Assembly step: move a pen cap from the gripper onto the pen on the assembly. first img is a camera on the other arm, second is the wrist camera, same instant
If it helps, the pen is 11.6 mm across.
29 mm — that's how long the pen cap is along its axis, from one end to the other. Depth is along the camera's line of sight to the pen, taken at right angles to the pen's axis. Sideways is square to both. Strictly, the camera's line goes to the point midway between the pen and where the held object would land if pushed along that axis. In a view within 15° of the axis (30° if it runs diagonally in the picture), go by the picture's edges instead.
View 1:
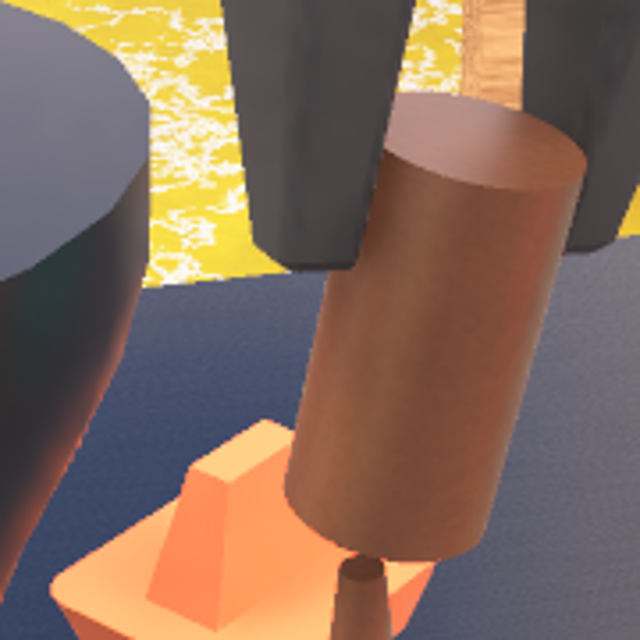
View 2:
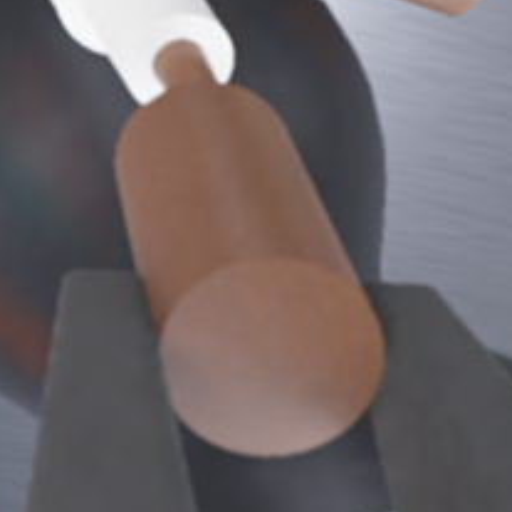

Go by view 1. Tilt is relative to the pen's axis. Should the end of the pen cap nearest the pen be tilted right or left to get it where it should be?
right
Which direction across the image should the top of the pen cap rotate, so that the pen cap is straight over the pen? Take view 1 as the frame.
Left
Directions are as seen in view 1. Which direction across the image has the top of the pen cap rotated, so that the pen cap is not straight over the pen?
Right
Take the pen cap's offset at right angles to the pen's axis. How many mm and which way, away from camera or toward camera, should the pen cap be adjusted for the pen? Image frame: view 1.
2 mm toward the camera.
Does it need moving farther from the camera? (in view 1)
No.
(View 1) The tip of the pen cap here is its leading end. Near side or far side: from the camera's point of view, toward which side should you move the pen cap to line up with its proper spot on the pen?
Near side
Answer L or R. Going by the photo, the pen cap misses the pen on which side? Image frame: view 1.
R
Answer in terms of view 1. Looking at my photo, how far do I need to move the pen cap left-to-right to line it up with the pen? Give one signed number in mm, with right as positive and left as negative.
-2 mm
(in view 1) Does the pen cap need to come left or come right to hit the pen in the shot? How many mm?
Left, 2 mm
